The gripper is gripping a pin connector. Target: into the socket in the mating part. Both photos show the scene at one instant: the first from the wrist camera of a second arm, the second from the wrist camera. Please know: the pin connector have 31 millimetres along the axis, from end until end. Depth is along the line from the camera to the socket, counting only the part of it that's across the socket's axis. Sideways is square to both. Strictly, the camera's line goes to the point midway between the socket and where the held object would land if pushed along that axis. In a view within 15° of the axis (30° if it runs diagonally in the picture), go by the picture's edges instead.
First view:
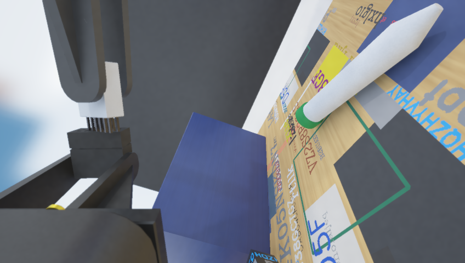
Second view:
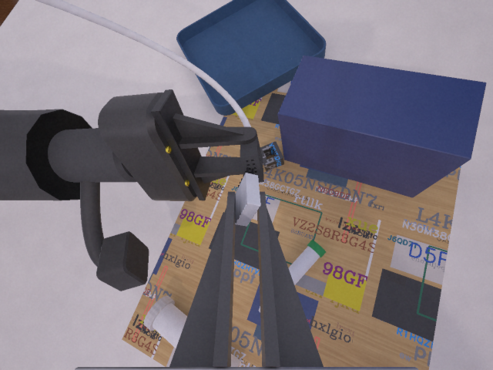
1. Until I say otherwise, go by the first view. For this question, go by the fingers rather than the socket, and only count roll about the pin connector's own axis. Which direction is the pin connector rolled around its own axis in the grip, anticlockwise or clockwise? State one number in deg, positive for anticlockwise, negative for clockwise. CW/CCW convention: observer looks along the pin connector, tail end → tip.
-20
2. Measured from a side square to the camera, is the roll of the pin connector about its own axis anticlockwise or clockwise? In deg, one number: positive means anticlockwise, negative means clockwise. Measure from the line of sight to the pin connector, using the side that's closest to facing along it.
30
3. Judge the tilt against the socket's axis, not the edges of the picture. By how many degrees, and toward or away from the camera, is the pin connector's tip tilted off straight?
3 degrees, toward the camera.
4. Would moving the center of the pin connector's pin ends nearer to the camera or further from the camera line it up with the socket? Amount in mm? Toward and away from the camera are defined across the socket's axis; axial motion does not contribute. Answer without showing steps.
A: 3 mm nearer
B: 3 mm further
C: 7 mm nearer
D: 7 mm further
D
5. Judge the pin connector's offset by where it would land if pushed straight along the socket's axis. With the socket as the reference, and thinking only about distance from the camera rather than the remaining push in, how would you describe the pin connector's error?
Closer to the camera than the target
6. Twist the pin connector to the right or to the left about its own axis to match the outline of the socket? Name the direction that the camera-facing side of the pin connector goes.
right
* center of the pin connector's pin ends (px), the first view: [103, 130]
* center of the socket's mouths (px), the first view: [99, 129]
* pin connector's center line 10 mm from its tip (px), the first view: [100, 109]
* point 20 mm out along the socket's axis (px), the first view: [94, 89]
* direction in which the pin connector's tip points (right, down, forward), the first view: [0.03, 0.98, 0.18]
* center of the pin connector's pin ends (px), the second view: [245, 177]
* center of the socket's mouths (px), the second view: [252, 170]
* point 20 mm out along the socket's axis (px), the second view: [253, 195]
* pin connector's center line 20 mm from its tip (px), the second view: [246, 201]
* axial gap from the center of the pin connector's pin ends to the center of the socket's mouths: 1 mm
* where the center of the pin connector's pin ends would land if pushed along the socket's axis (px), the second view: [245, 176]
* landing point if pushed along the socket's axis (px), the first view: [103, 132]
